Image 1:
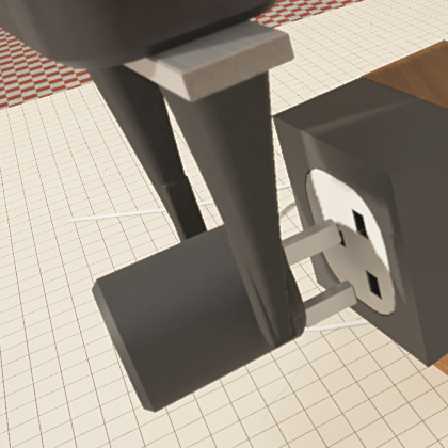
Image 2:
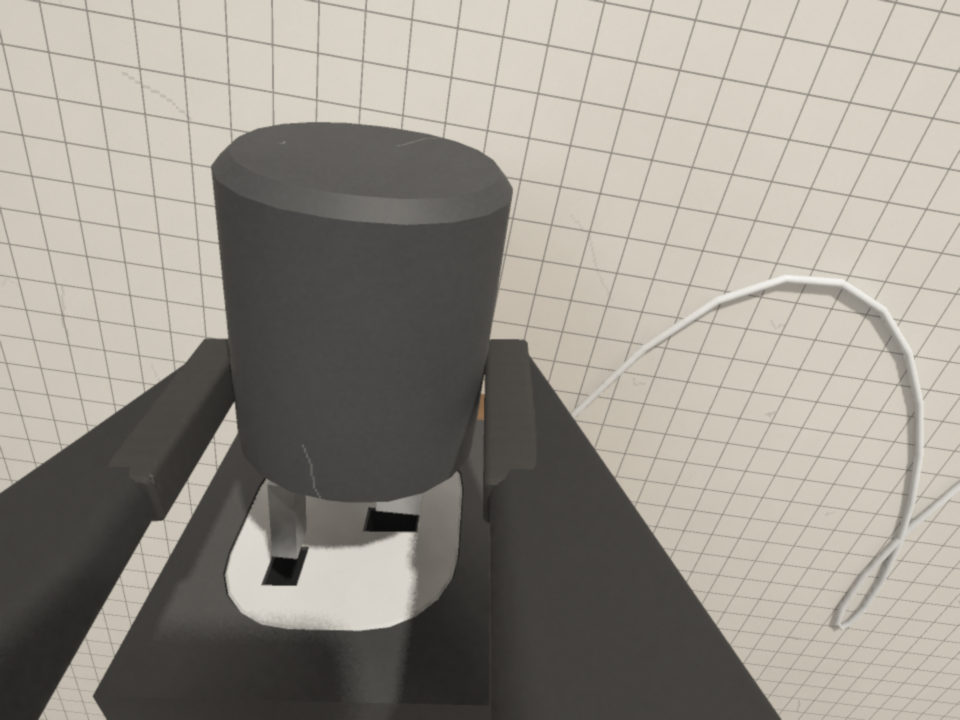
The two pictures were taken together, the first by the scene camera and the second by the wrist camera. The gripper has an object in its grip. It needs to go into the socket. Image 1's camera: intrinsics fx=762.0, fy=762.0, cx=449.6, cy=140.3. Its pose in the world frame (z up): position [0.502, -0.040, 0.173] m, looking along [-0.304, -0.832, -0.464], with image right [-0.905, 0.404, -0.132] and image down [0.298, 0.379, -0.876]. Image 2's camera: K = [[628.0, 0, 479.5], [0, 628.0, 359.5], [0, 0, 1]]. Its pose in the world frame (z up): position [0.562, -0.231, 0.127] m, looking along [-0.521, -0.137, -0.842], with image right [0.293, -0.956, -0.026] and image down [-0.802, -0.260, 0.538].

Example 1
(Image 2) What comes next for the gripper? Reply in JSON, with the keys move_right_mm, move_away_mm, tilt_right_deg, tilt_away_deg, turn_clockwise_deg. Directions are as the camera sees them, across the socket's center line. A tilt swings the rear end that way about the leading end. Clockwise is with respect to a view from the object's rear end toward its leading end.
{"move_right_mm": -1.5, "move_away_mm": 1.2, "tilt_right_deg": -7, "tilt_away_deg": 2, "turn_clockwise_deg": 1}
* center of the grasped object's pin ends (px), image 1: (331, 246)
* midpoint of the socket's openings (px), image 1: (348, 243)
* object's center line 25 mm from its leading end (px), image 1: (252, 284)
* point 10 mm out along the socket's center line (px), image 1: (320, 259)
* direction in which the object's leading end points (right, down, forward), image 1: [0.82, -0.36, 0.44]
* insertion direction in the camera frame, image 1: [0.74, -0.40, 0.54]
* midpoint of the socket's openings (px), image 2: (352, 518)
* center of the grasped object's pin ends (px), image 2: (358, 502)
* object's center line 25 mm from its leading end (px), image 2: (362, 391)
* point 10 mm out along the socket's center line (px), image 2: (346, 479)
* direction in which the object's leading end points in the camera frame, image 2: [-0.13, 0.84, 0.53]
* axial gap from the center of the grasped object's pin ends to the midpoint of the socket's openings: 5.0 mm
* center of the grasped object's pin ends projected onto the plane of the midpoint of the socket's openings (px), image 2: (361, 521)
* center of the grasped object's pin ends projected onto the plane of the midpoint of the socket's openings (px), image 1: (344, 239)
